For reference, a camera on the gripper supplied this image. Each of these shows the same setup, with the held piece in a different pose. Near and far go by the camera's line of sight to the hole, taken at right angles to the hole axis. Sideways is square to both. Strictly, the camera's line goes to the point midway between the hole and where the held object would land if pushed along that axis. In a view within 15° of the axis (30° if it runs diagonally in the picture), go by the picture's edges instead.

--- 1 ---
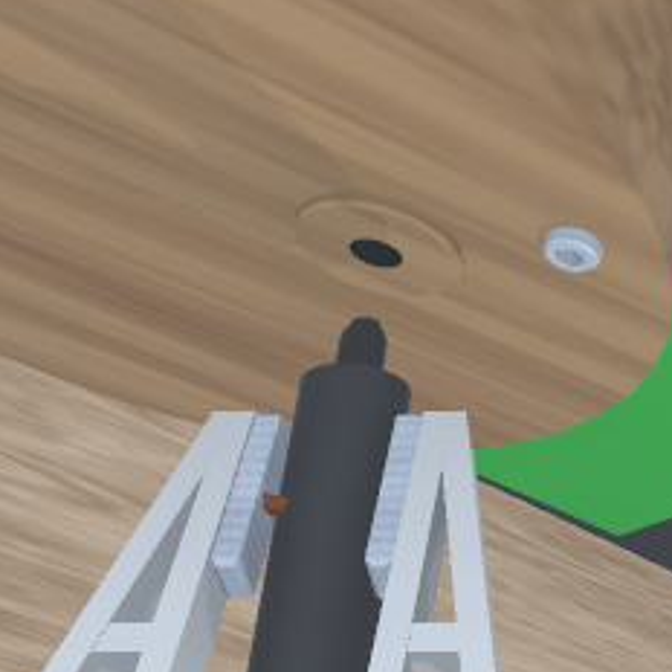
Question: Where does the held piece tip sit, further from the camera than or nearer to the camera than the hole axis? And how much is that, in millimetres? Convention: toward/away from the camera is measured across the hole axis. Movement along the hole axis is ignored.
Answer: further, 3 mm
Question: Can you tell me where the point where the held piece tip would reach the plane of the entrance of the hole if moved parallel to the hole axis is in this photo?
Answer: [383, 272]

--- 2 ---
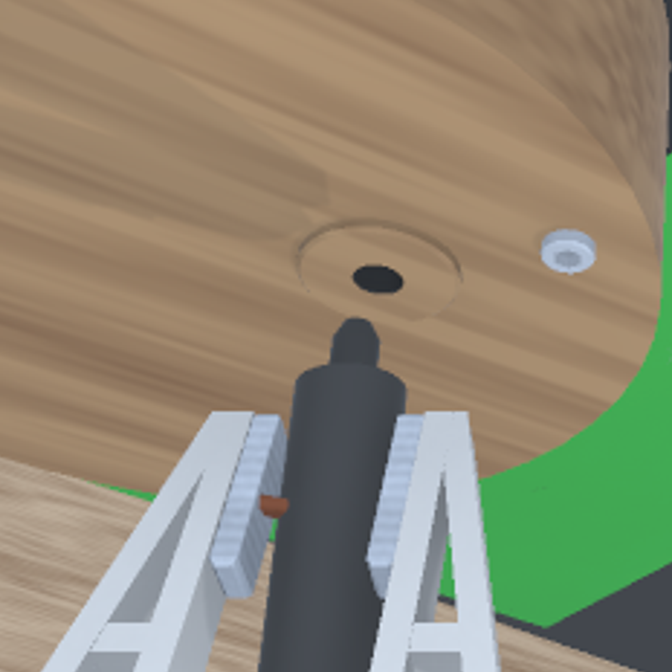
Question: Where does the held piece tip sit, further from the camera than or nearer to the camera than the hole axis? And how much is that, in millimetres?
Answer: nearer, 4 mm
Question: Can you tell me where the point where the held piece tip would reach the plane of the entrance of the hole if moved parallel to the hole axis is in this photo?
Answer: [371, 255]
